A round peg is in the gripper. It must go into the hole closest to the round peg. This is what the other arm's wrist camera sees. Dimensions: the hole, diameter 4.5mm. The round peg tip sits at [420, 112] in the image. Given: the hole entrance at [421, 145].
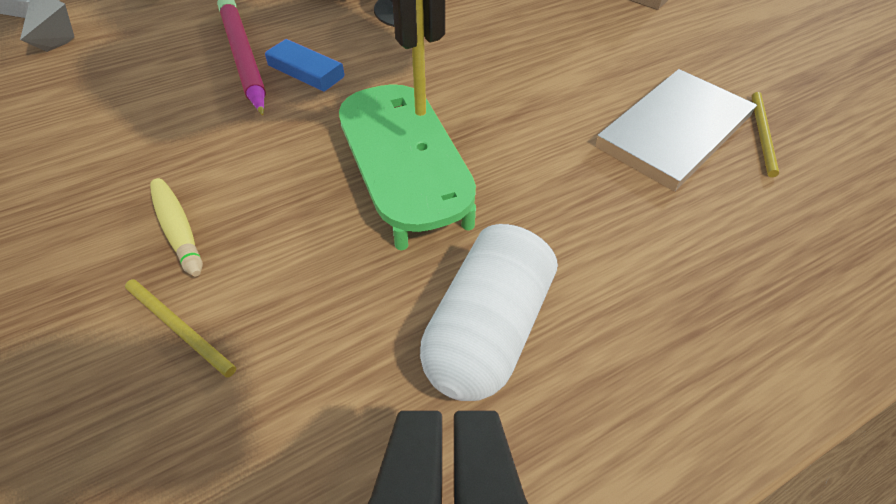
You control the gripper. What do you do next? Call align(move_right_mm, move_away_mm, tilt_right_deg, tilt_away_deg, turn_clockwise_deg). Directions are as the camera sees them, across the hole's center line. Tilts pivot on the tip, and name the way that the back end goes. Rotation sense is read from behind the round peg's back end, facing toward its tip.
align(0.0, 0.0, 0, 0, 0)

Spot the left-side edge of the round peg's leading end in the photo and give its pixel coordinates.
[414, 112]

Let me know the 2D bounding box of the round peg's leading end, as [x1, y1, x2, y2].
[414, 108, 426, 115]

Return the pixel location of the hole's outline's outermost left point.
[416, 146]

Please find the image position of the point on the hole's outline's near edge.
[422, 149]

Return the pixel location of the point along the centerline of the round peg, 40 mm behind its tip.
[416, 7]

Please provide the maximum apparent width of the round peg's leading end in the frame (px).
11 px

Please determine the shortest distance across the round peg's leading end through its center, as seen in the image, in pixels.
7 px

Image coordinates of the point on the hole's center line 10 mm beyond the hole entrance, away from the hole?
[421, 125]

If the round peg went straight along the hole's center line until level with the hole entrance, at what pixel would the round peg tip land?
[421, 145]

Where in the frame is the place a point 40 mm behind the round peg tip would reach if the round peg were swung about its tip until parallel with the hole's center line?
[416, 7]

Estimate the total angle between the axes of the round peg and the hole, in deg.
0°
